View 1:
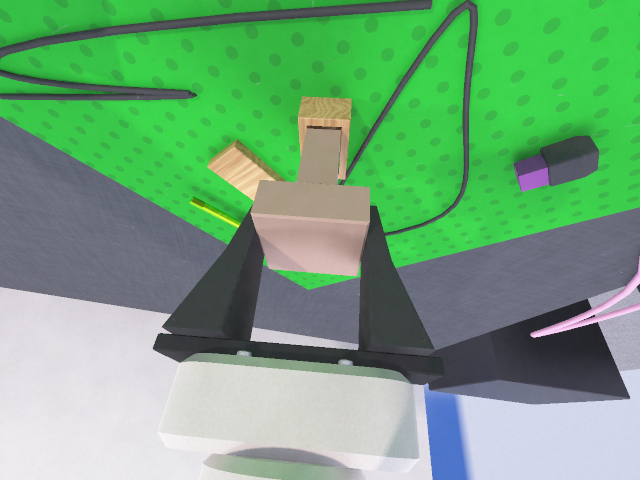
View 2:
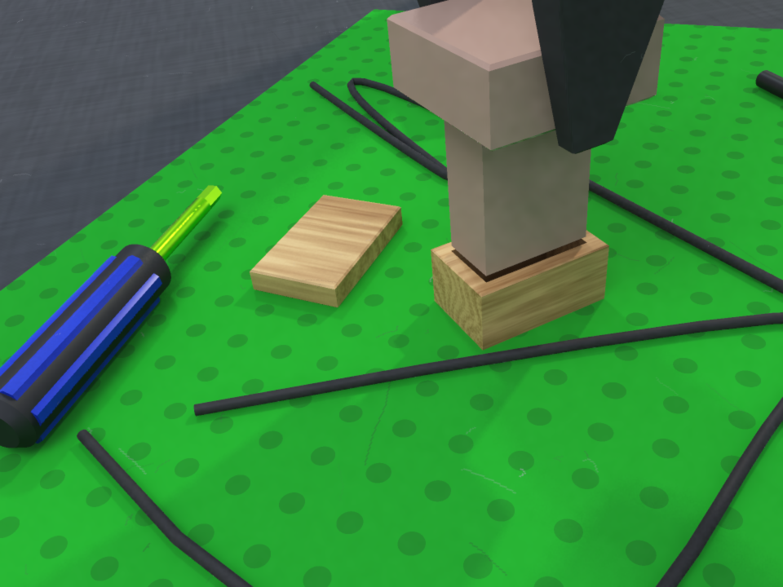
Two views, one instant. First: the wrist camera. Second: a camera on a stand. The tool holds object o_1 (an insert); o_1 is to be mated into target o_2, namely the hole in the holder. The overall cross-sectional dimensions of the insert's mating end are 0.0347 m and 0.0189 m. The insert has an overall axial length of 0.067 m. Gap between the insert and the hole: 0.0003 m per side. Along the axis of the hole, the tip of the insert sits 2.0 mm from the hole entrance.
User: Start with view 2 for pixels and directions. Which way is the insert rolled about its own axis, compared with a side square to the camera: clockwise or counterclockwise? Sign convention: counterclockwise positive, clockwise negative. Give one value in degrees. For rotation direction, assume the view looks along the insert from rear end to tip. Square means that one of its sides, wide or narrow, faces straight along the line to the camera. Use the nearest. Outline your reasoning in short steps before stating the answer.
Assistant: Across its tip, its midline runs from (468, 260) to (565, 223)
Square to the camera, that would run from (459, 242) to (578, 240)
So it's rolled about 35° counterclockwise
Final answer: 35
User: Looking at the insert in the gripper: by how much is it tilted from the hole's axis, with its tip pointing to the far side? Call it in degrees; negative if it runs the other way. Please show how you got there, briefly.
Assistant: Tip at (518, 241)
50 mm back along its center line: (518, 79)
If it were straight, that would be at (519, 79)
The difference has a component of 0.7 px to the far side
At about 1.52 px/mm, that's 0.7 / 1.52 = 0.5 mm
Its rear end leans asin(0.5 / 50) = 1° that way, so its tip points to the near side
Final answer: -1
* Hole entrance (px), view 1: (323, 152)
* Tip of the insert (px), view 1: (323, 154)
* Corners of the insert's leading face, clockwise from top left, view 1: (306, 128), (341, 130), (338, 176), (308, 174)
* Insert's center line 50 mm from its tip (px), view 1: (314, 222)
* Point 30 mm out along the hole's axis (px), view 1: (319, 189)
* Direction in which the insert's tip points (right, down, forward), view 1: [0.10, -0.84, 0.54]
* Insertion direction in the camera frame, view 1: [0.08, -0.84, 0.54]
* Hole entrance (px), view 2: (518, 246)
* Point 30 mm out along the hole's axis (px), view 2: (519, 156)
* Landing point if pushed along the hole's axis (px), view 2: (518, 246)
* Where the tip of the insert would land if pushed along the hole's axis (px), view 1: (323, 152)
